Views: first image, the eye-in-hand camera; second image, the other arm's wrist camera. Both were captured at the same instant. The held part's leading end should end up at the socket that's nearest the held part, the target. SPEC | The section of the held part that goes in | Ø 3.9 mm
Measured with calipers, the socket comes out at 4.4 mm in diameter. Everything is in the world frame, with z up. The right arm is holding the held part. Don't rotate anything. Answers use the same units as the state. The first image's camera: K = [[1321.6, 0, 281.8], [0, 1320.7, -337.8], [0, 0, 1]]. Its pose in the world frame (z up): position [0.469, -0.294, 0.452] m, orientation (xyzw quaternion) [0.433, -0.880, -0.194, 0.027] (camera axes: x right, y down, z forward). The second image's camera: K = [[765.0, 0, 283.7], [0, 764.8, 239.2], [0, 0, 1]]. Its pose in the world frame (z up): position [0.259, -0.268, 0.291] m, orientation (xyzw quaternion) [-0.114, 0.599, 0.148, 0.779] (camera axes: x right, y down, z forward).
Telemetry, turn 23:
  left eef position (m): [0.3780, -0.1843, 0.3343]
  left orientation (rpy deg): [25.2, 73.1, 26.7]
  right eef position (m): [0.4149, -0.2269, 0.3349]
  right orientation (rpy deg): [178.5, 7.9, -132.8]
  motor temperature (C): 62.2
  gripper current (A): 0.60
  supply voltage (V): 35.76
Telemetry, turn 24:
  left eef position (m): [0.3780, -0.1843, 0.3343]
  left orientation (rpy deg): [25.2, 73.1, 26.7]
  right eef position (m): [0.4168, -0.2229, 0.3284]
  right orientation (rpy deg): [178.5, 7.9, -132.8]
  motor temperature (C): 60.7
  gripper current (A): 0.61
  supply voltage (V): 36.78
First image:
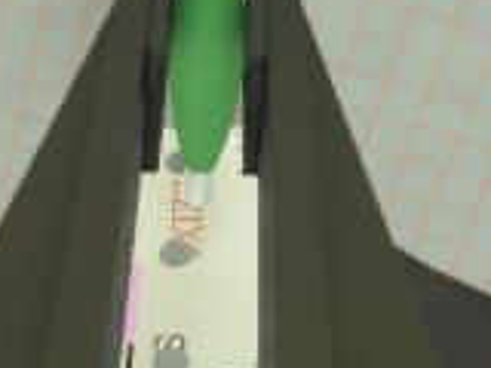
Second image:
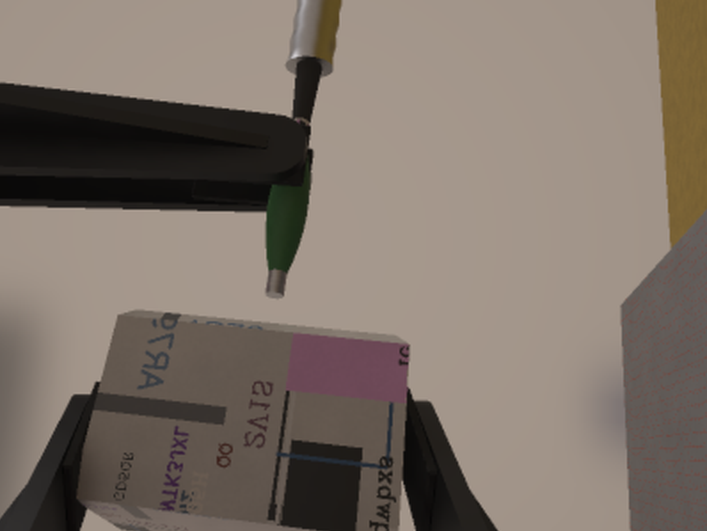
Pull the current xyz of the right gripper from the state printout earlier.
[0.4168, -0.2229, 0.3284]
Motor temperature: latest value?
60.7 C
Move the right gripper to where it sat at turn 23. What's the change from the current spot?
[-0.0019, -0.0040, 0.0065]
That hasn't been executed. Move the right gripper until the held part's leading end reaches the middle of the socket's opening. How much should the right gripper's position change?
[-0.0065, 0.0097, -0.0017]
